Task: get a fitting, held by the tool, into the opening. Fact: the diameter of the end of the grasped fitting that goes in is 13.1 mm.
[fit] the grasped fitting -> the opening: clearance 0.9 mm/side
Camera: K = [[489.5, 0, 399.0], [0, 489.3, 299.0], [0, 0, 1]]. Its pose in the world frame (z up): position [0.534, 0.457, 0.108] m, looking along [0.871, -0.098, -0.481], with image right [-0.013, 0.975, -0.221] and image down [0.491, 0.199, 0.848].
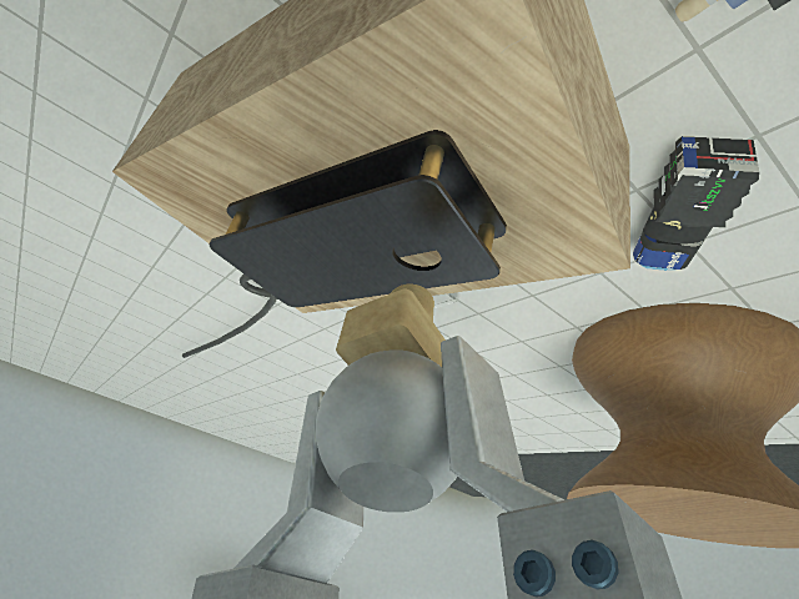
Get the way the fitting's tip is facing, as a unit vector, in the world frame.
[0.34, -0.10, -0.93]
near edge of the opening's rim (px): (420, 242)
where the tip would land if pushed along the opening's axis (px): (421, 258)
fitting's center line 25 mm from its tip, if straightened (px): (391, 383)
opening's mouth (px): (416, 256)
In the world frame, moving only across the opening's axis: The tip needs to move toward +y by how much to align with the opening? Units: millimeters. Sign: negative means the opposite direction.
-2
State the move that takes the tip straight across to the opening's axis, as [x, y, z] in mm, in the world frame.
[-0.5, -1.6, 0.0]
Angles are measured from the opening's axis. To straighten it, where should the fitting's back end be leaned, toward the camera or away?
It should be leaned away from the camera.
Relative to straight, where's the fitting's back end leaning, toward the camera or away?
It's leaning toward the camera.
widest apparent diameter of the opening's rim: 50 px
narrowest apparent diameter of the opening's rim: 28 px
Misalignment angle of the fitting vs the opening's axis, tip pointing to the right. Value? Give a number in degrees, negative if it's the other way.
-4
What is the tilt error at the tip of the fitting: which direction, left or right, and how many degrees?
Left, 4°
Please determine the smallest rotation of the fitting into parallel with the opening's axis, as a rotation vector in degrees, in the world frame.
[6, 20, 0]
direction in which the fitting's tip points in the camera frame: [0.11, -0.64, 0.76]
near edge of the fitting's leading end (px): (415, 284)
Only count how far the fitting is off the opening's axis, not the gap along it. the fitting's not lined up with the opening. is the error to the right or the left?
to the right
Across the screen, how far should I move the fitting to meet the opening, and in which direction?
2 mm to the left
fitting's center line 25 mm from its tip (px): (402, 367)
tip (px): (411, 301)
